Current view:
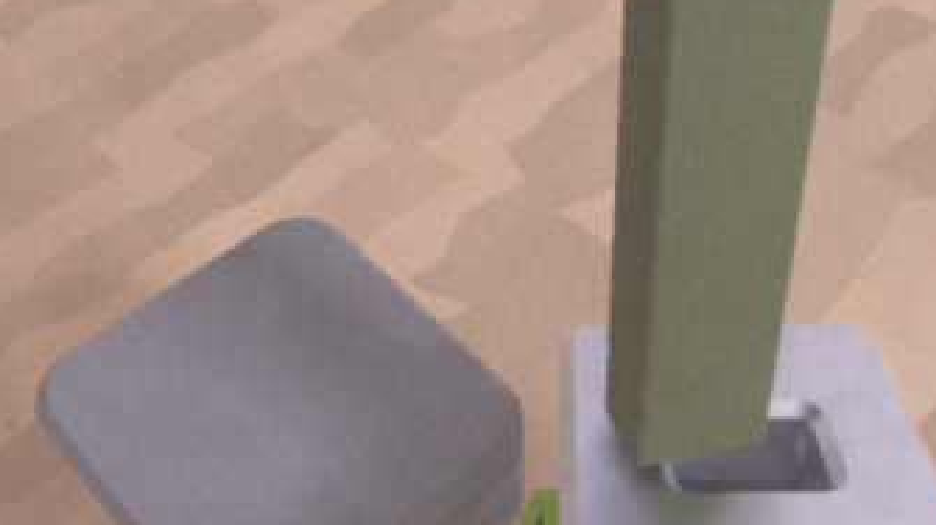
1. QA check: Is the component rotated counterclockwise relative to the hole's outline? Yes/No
Yes
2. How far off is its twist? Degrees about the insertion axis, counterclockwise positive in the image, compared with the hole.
+15
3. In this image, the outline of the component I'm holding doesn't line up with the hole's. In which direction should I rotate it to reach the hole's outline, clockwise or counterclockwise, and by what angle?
Clockwise, 15°.
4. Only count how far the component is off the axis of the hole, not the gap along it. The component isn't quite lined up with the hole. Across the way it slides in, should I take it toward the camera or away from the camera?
toward
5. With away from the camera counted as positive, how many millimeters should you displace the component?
-0.8 mm
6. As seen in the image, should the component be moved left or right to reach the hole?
Right
